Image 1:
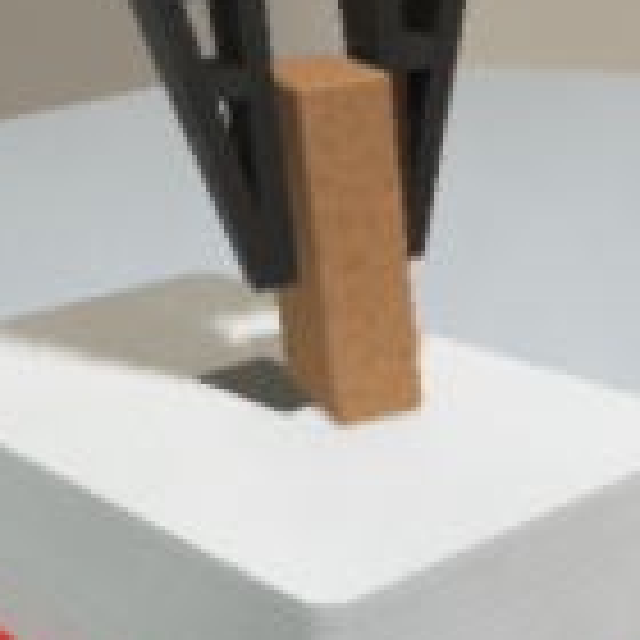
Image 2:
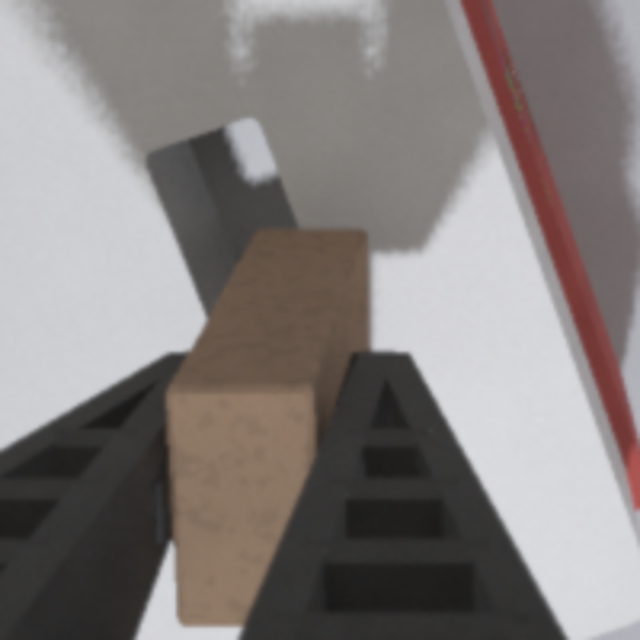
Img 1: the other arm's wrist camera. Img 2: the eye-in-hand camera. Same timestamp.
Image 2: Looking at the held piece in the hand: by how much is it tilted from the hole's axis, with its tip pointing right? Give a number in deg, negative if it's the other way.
3

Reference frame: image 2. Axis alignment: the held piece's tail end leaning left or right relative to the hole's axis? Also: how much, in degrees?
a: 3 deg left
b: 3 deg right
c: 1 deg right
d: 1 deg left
a

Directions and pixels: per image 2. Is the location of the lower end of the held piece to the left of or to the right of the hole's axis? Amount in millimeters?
10.0 mm right

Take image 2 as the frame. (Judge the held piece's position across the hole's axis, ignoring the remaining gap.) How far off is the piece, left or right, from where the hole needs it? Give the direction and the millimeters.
10.0 mm right

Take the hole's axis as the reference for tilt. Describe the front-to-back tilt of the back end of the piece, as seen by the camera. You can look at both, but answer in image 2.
Leaning away from the camera

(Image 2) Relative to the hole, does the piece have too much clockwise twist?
Yes.

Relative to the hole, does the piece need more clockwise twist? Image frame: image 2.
No.

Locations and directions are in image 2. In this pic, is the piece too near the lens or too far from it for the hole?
Too far

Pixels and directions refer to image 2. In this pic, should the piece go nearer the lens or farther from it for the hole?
Nearer
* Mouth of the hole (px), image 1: (273, 384)
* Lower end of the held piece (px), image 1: (353, 391)
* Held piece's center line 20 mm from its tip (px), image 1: (334, 237)
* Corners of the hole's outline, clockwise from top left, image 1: (190, 378), (262, 356), (359, 390), (285, 415)
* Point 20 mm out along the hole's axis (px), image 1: (260, 232)
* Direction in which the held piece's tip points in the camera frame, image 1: [0.08, 0.92, 0.39]
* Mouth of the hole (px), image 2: (236, 231)
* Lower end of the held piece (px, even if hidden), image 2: (314, 323)
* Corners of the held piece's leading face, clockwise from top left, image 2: (260, 231), (363, 231), (367, 413), (266, 413)
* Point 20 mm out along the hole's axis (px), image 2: (207, 297)
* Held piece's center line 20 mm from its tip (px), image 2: (283, 404)
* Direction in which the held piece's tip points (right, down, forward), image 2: [0.00, -0.19, 0.98]
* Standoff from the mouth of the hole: 0.6 mm
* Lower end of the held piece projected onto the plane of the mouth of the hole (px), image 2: (314, 321)
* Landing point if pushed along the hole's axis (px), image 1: (353, 395)

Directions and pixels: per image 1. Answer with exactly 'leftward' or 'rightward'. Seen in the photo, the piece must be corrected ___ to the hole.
leftward

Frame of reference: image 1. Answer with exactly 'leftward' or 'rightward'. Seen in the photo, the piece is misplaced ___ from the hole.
rightward
